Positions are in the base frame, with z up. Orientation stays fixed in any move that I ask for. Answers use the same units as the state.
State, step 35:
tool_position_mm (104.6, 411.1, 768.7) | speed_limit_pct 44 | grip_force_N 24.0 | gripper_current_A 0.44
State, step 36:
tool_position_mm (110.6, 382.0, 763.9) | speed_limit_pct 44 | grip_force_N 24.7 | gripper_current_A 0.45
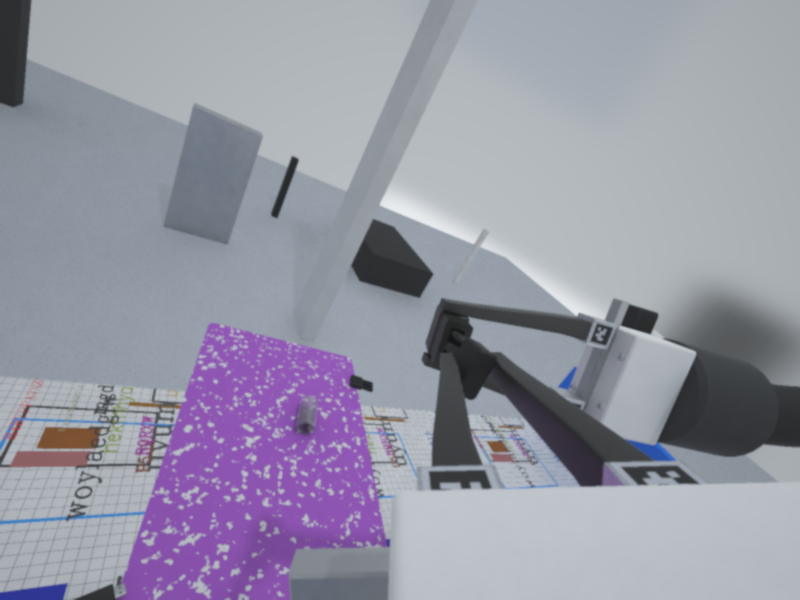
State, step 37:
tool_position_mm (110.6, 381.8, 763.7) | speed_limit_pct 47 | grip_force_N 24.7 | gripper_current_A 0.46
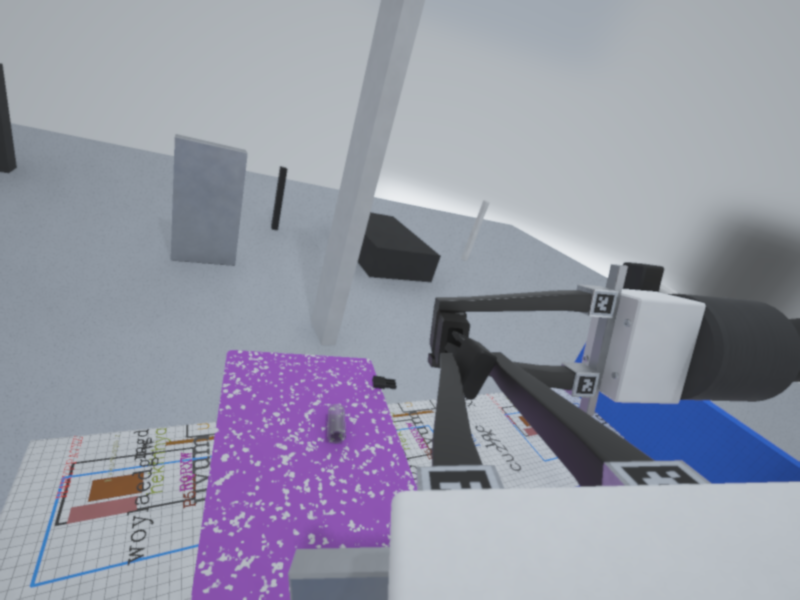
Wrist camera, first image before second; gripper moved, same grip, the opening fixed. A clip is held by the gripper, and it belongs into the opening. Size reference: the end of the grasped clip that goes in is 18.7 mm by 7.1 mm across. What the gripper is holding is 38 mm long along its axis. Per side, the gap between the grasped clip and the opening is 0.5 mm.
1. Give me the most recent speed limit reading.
47%
